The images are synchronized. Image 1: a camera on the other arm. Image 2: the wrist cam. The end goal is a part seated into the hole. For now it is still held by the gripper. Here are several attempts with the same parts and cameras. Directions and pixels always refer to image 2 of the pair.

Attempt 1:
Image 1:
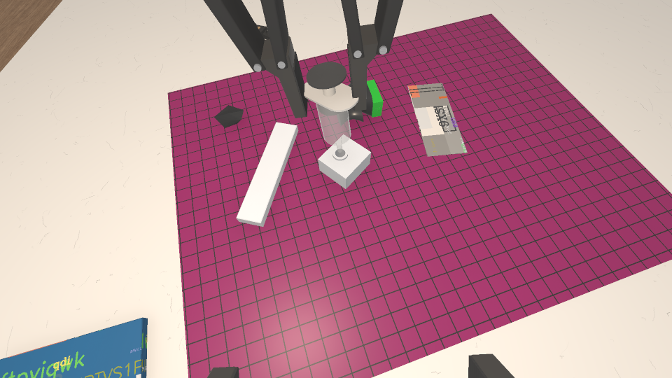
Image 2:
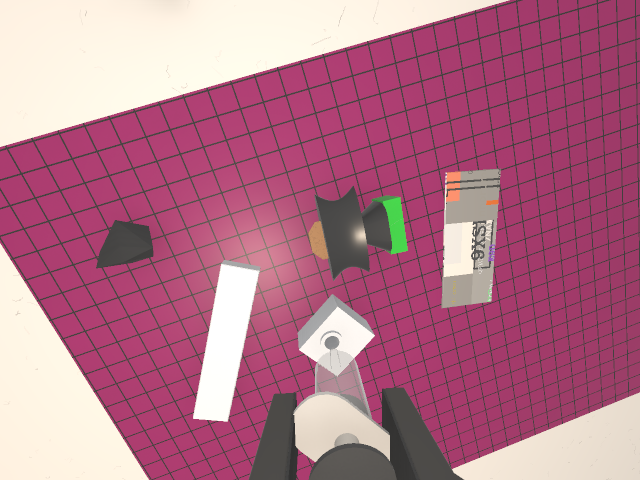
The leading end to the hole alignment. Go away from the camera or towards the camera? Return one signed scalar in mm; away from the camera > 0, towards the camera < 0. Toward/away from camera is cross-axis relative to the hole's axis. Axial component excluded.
-1.6
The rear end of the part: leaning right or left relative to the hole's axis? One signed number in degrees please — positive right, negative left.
-4
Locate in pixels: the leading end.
(333, 350)
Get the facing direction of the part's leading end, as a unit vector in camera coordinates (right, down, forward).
[-0.03, -0.11, 0.99]

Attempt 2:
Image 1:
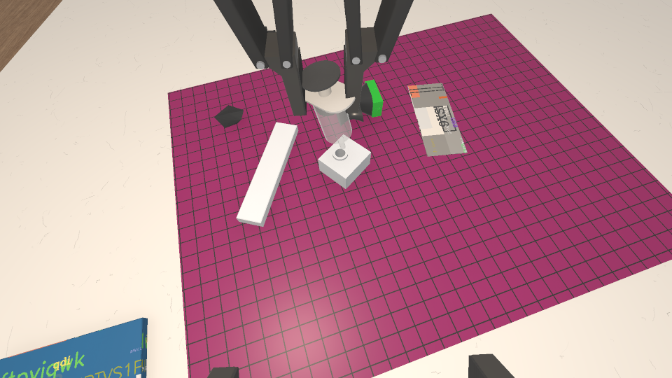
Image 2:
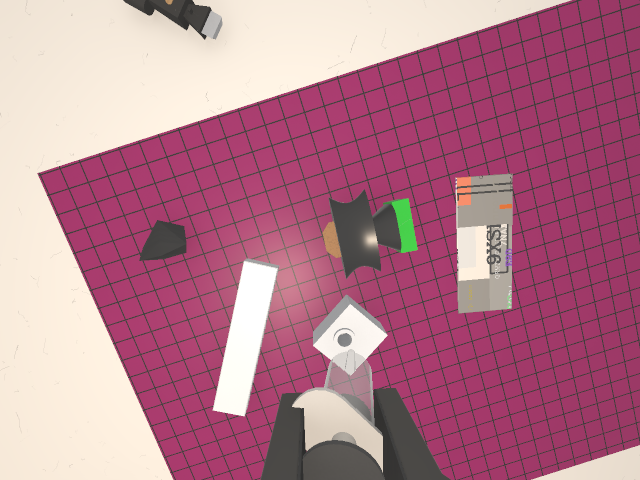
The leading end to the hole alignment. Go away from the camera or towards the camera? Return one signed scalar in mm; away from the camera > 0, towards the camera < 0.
-2.7
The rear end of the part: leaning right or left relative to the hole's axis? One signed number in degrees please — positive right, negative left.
-10
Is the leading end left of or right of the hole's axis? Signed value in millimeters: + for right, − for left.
2.1
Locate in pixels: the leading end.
(351, 352)
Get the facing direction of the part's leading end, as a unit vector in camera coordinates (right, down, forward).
[0.15, -0.09, 0.98]

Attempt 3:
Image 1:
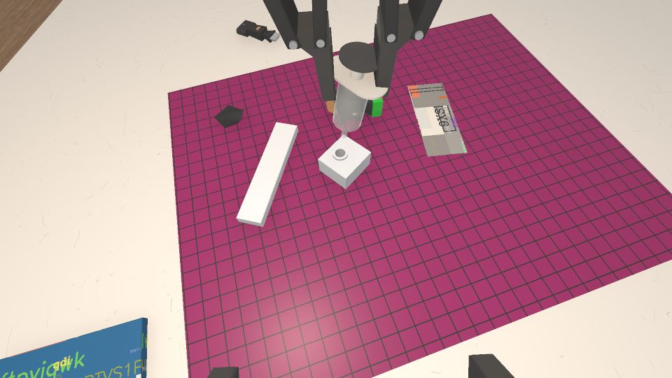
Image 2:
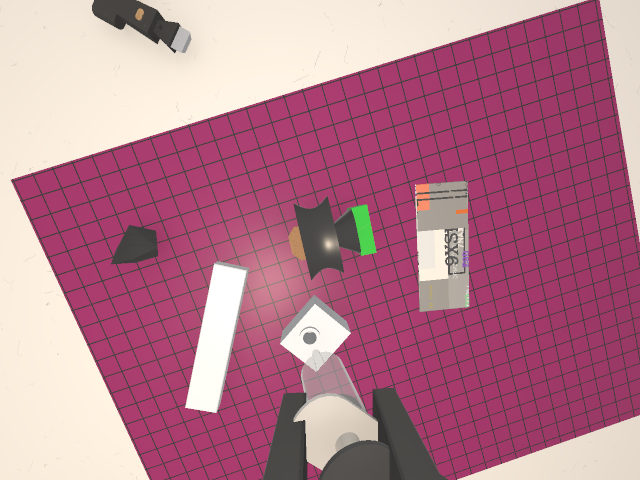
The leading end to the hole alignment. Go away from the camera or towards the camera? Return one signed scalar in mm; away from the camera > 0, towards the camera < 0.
1.5
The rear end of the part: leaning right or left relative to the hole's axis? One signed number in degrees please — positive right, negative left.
8
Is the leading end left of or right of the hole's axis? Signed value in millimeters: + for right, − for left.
3.4
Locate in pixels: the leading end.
(315, 352)
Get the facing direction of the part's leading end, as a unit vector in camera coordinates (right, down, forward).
[-0.21, -0.10, 0.97]

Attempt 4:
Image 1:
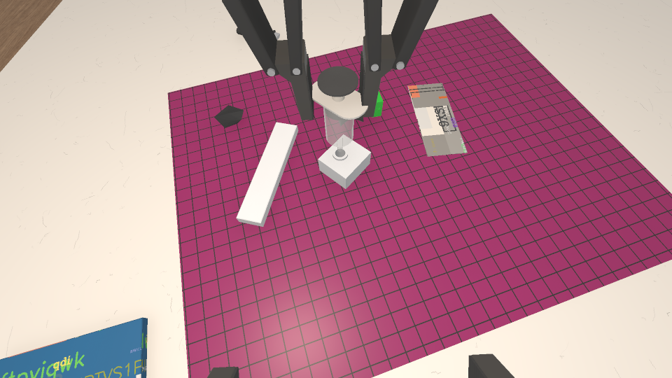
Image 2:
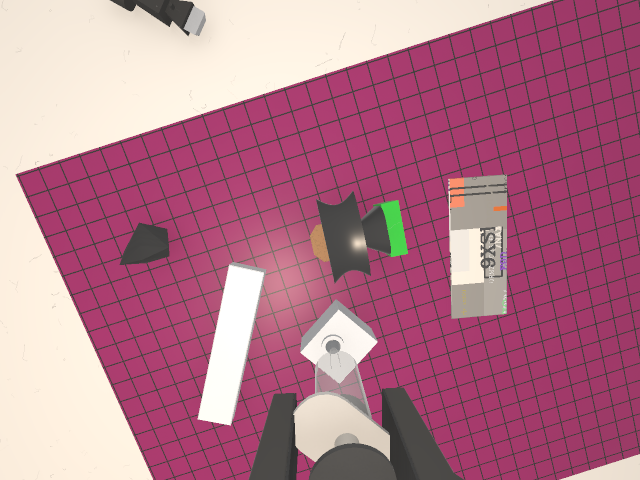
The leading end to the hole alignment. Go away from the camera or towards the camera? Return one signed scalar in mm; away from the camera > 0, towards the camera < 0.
0.0
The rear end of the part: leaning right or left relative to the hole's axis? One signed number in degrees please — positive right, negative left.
0
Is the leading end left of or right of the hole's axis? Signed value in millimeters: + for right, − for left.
0.0
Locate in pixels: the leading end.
(333, 350)
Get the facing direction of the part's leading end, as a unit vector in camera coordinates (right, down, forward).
[-0.03, -0.11, 0.99]

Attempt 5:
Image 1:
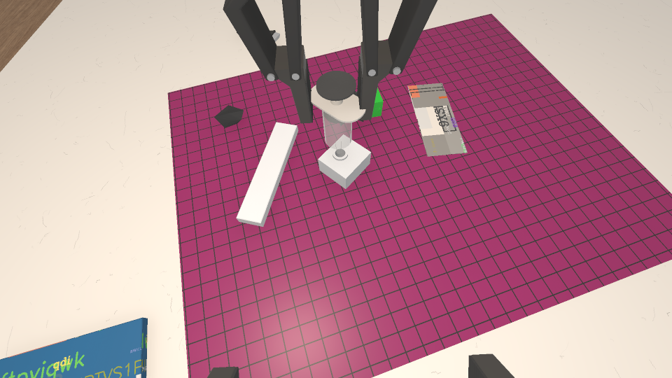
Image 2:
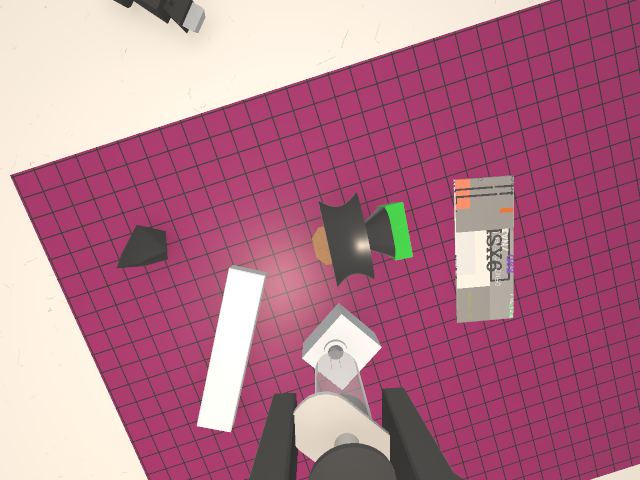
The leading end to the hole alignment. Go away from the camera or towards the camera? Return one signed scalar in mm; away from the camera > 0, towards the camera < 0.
1.1
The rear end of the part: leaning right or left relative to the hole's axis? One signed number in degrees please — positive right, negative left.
0
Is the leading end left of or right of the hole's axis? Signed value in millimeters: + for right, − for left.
-1.0
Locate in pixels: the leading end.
(333, 351)
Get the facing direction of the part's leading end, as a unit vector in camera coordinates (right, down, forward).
[-0.03, -0.11, 0.99]
